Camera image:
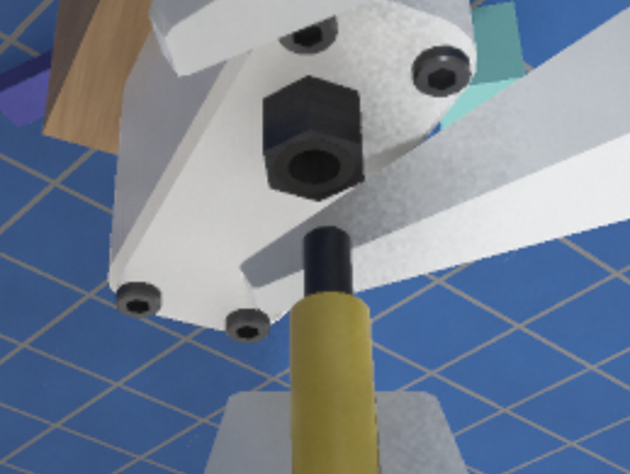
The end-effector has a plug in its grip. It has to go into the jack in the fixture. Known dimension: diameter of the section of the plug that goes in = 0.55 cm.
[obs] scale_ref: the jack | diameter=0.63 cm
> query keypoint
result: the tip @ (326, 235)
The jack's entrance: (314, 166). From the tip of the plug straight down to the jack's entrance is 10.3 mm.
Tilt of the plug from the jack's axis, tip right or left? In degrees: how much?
0 degrees
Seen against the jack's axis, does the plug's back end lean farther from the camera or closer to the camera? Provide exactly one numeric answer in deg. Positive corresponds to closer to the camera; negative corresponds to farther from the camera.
0
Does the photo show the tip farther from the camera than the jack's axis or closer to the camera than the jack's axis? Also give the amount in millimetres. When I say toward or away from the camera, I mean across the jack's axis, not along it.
0 mm
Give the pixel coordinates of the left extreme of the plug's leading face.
(309, 236)
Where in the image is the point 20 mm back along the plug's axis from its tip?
(331, 385)
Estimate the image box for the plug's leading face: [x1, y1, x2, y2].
[309, 225, 343, 245]
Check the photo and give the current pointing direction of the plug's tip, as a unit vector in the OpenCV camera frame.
[0.00, -0.82, 0.57]
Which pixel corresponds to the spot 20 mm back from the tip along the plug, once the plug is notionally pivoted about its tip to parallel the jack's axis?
(331, 385)
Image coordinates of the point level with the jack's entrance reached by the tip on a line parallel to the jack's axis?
(324, 167)
